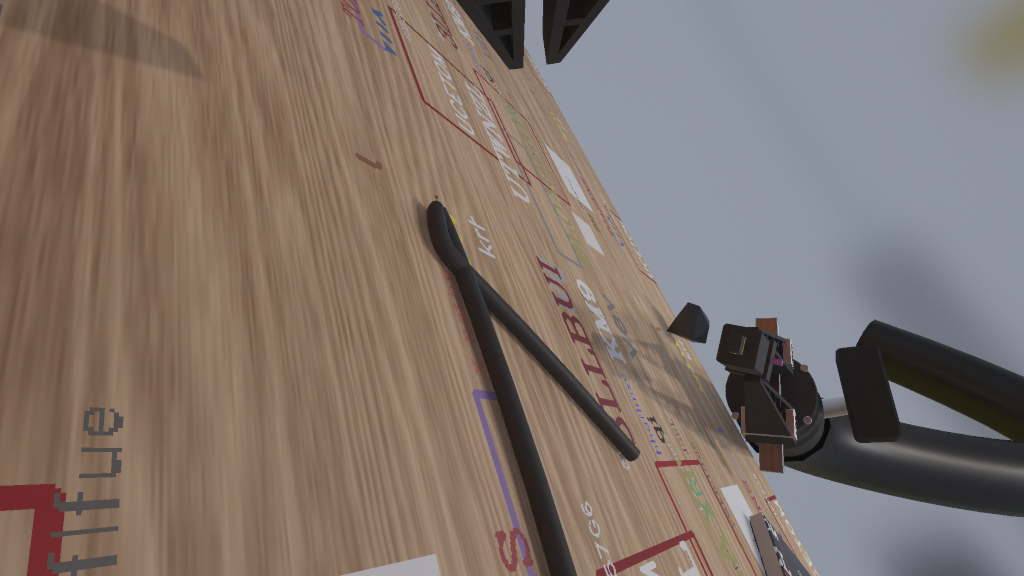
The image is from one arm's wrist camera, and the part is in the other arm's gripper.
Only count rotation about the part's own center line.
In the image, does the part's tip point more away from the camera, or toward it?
toward
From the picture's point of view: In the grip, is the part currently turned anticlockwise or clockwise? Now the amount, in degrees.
clockwise, 13 degrees
